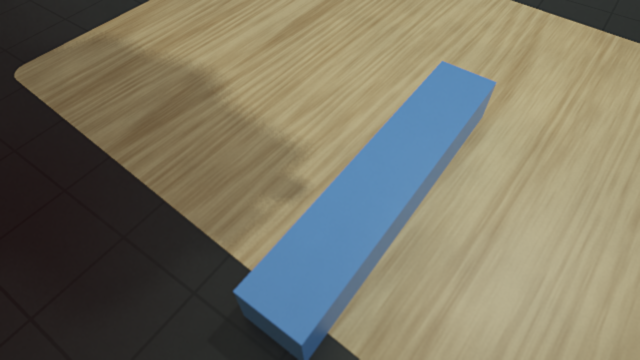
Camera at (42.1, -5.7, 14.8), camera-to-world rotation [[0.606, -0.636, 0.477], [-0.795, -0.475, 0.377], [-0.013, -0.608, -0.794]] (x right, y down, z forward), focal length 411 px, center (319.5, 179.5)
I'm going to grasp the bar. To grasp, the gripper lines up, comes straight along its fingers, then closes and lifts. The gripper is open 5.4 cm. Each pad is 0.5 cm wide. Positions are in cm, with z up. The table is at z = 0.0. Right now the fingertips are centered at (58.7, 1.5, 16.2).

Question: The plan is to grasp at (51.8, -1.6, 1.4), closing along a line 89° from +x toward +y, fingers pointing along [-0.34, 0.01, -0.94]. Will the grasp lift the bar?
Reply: Yes

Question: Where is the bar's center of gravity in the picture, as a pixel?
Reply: (386, 184)
